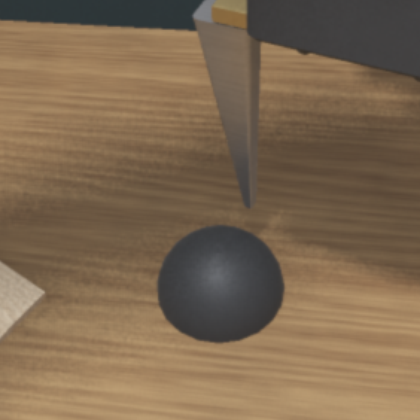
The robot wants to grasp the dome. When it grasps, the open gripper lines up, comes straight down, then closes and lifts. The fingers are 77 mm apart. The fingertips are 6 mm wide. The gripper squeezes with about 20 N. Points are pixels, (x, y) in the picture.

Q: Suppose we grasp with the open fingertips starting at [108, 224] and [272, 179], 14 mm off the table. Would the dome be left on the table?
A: Yes.
